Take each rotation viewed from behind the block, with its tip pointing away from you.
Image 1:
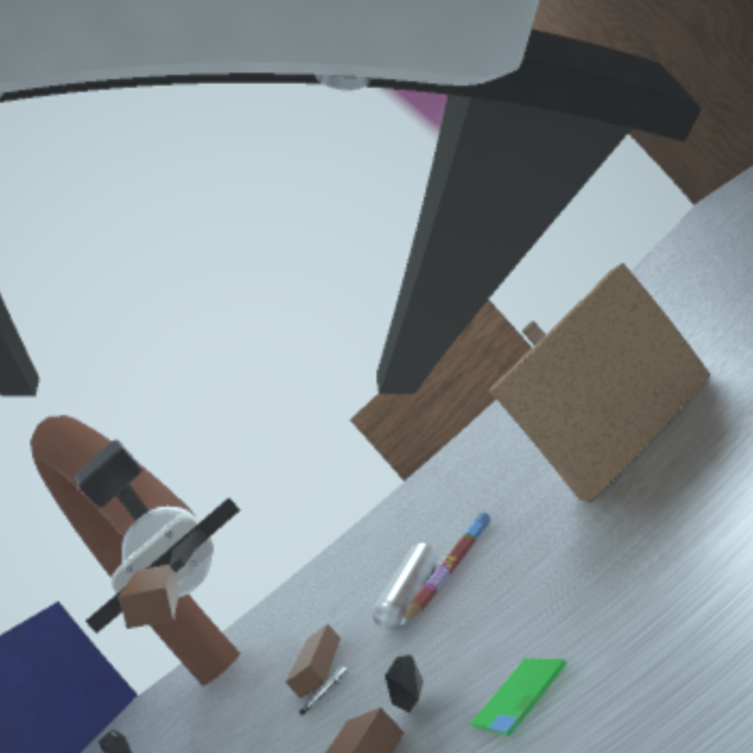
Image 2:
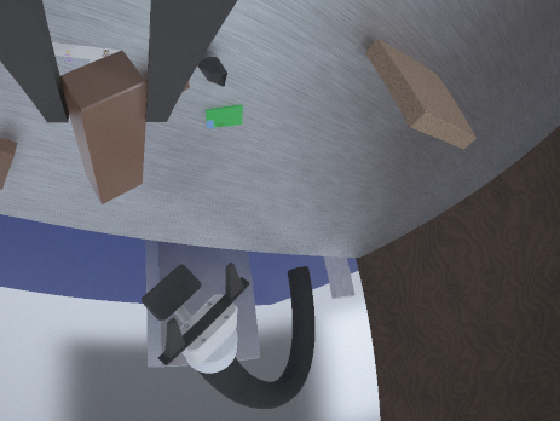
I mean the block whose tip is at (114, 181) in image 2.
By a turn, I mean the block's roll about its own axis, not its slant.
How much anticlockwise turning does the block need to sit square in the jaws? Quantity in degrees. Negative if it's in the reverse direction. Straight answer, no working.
-29
